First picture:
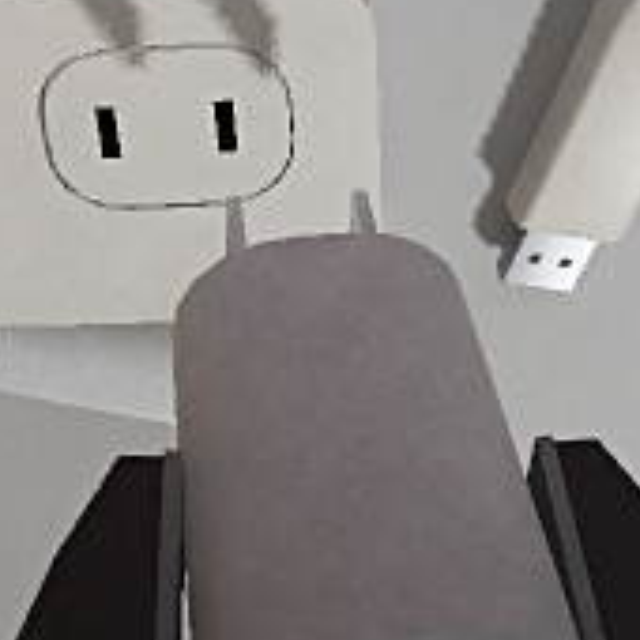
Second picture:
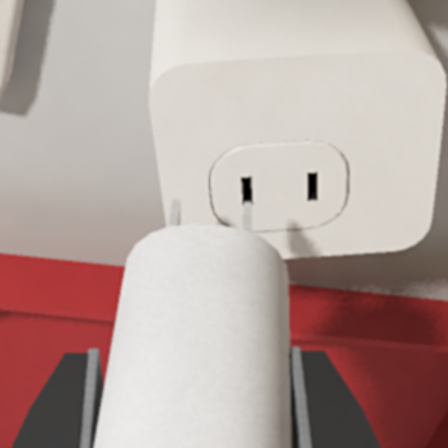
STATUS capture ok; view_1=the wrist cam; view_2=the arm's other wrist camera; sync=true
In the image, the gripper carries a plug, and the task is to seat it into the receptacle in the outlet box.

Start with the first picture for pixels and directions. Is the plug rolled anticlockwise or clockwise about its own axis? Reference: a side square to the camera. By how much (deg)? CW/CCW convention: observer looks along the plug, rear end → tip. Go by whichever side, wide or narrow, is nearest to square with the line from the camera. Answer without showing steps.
clockwise, 10°
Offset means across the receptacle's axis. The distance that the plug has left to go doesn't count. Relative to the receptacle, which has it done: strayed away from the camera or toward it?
away
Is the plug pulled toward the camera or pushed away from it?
pushed
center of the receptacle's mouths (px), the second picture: (279, 188)
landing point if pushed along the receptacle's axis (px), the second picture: (210, 176)
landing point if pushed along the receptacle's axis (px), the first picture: (290, 152)
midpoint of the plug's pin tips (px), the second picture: (212, 213)
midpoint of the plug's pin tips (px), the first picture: (294, 215)
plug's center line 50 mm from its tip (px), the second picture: (194, 444)
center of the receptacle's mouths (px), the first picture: (166, 130)
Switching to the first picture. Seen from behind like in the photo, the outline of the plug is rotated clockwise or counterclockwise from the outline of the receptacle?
clockwise
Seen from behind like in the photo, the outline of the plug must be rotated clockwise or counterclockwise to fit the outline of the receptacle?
counterclockwise
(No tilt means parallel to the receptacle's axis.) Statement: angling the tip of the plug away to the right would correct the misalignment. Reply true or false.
true
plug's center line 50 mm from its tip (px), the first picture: (371, 619)
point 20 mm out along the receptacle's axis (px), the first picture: (158, 249)
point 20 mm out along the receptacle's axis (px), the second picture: (289, 258)
